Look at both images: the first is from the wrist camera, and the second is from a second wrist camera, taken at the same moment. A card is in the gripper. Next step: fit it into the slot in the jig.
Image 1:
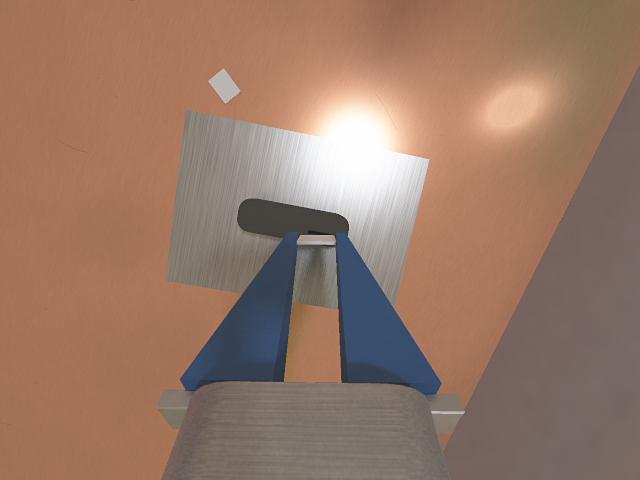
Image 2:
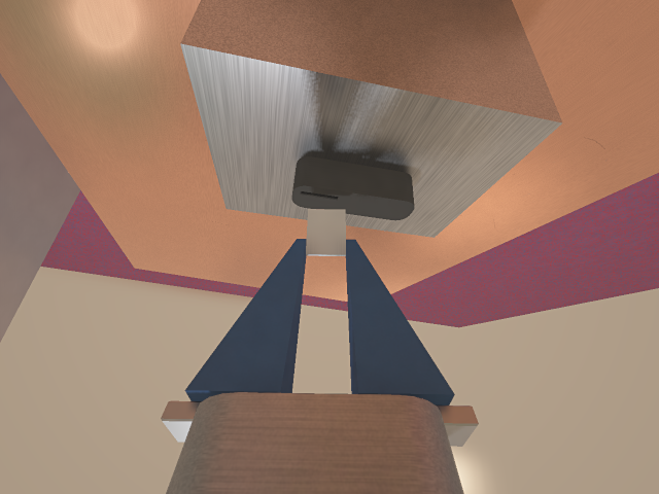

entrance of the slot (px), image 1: (324, 234)
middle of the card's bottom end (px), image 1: (317, 236)
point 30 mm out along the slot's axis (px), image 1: (326, 240)
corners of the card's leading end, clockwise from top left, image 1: (300, 234), (334, 235), (334, 238), (300, 237)
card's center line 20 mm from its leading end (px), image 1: (316, 240)
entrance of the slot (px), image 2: (319, 195)
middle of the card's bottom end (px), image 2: (326, 209)
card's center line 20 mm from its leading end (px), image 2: (326, 237)
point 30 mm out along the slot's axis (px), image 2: (316, 235)
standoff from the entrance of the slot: 10.7 mm
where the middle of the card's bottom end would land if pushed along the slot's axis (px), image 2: (327, 196)
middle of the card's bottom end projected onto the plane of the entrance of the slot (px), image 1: (316, 234)
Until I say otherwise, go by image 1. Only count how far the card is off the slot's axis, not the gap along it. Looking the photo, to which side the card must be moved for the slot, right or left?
Right
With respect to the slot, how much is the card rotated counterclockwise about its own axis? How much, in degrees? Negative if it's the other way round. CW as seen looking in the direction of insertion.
10
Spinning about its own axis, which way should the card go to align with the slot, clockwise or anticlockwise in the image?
It should go clockwise.
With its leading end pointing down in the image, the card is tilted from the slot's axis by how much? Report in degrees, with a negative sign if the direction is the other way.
0
